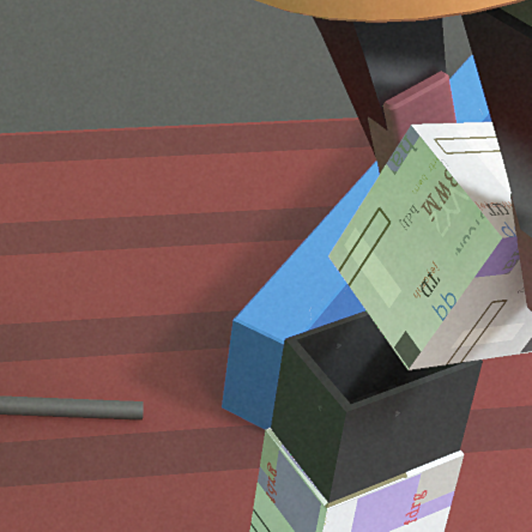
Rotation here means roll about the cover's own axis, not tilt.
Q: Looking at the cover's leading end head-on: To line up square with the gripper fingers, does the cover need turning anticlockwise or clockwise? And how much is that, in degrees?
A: anticlockwise, 5 degrees
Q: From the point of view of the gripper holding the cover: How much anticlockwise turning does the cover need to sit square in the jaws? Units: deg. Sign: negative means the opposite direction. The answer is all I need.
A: -5
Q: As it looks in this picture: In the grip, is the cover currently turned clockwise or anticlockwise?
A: anticlockwise
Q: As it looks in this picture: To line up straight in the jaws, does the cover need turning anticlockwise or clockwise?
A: clockwise
